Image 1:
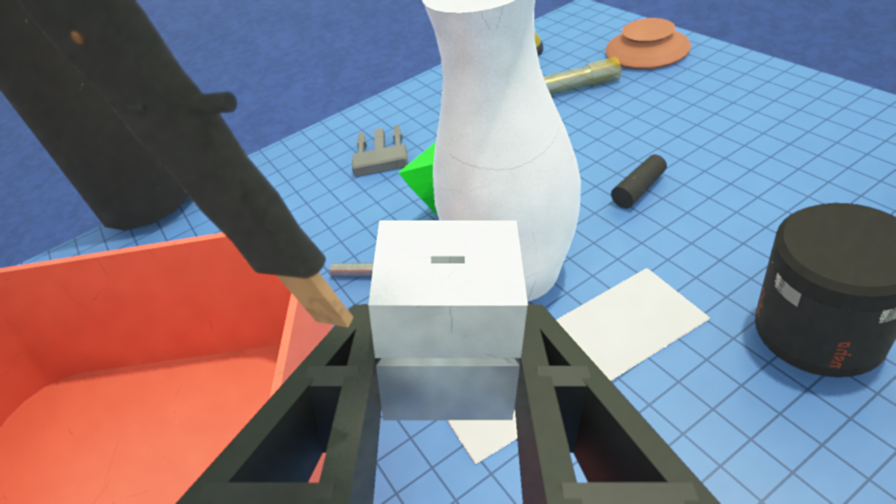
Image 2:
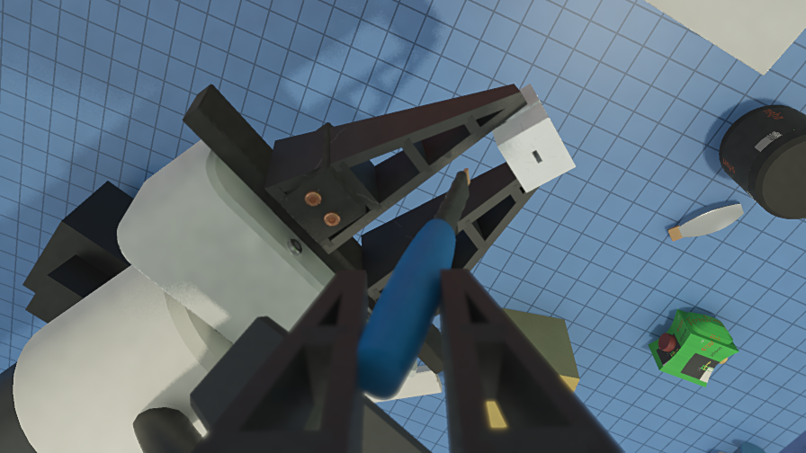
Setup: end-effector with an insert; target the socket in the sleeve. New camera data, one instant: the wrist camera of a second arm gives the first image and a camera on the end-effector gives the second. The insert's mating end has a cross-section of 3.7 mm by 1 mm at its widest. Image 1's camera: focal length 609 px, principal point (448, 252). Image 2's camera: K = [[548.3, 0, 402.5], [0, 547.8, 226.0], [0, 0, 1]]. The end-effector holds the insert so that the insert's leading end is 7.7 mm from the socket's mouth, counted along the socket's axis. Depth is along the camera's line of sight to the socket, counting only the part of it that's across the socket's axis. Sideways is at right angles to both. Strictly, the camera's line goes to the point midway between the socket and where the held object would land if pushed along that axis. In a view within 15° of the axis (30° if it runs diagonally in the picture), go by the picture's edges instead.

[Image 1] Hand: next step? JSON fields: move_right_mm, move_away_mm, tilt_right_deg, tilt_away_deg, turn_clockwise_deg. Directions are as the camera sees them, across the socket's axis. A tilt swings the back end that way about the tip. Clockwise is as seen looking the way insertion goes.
{"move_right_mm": 12.0, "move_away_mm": 15.3, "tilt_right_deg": 20, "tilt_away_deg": 3, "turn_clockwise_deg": -23}
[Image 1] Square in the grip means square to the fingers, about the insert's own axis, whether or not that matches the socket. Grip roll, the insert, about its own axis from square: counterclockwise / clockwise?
counterclockwise
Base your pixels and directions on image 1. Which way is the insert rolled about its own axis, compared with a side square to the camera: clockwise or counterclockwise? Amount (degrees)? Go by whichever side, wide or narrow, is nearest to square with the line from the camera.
32 deg counterclockwise
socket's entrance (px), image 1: (448, 259)
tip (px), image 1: (335, 320)
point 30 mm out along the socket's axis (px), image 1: (448, 2)
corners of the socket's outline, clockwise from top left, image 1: (430, 255), (465, 255), (465, 263), (430, 263)
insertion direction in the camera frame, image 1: [0.00, 0.75, 0.66]
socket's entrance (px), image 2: (537, 156)
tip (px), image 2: (467, 175)
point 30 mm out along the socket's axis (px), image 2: (566, 223)
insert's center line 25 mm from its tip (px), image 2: (451, 209)
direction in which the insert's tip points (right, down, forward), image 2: [0.24, -0.38, 0.89]
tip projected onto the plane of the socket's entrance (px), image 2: (463, 159)
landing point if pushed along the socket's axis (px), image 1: (344, 373)
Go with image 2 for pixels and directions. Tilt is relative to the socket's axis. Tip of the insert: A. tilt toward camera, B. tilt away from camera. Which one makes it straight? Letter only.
A
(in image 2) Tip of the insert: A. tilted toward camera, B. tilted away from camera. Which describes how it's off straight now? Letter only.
B
